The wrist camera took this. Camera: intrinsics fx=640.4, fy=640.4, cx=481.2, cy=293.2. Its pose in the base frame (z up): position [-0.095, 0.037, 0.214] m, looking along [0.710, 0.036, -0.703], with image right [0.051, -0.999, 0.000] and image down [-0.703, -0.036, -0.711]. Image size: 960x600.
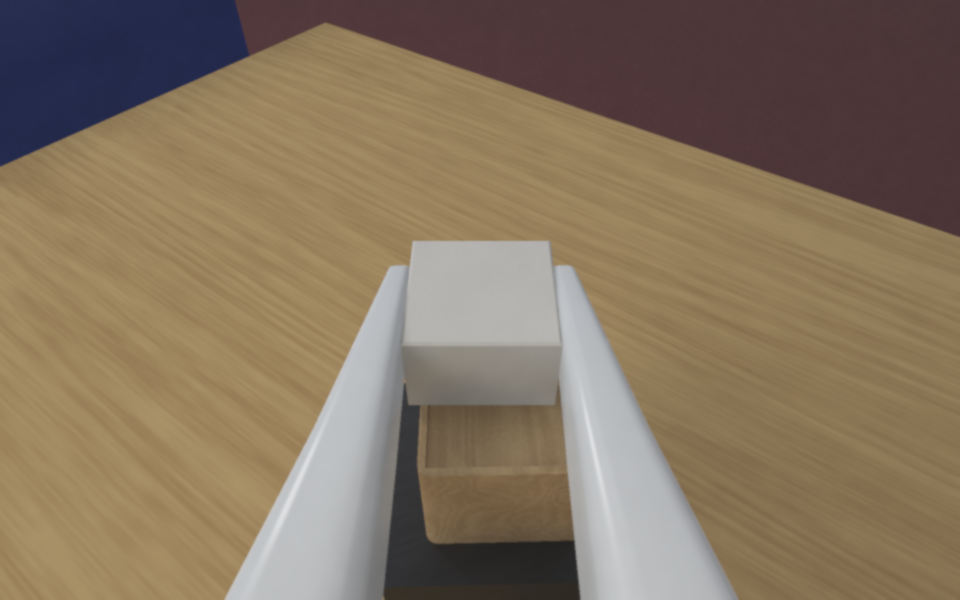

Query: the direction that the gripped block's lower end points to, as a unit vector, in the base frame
[0.00, 0.00, -1.00]
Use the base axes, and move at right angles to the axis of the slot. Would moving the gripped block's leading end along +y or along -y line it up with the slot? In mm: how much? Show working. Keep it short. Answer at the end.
Move right ≈ 5.8 mm, along [0.02, -1.00, 0.00]
Move to the far side ≈ -12.9 mm, along [1.00, 0.02, 0.00]
y: 5.8 × -1.0 + -12.9 × 0.02 = -6.1 mm
Final answer: 6.1 mm -y
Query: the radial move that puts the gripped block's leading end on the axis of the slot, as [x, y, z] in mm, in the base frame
[-12.7, -6.1, 0.0]
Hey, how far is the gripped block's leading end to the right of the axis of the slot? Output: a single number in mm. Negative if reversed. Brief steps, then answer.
Lower end at [481, 350], slot at [505, 397]
Gap along the axis ≈ 1.0 mm
Pushed straight in, it lands at [481, 353]
Its miss has a component of 24.8 px left
Scale that way ≈ 4.27 px/mm
Offset = 24.8 / 4.27 = 5.8 mm
Final answer: -5.8
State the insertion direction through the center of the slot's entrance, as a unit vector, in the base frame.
[0.00, 0.00, -1.00]
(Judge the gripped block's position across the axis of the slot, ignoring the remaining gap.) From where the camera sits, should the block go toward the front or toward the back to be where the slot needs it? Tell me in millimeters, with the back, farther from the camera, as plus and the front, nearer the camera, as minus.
-12.9 mm
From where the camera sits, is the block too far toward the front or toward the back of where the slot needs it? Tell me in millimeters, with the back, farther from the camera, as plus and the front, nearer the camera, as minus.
+12.9 mm
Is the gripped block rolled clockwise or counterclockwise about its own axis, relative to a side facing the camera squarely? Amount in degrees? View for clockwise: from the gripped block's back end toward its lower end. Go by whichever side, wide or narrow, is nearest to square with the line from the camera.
0 deg
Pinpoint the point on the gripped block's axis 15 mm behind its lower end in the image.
[481, 306]
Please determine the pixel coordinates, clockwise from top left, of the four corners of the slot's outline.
[430, 340], [572, 337], [594, 464], [425, 468]
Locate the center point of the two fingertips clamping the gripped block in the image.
[481, 276]
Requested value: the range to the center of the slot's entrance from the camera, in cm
14.7 cm
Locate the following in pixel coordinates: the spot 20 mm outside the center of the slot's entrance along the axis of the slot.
[508, 339]
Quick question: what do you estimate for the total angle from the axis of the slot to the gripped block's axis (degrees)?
0
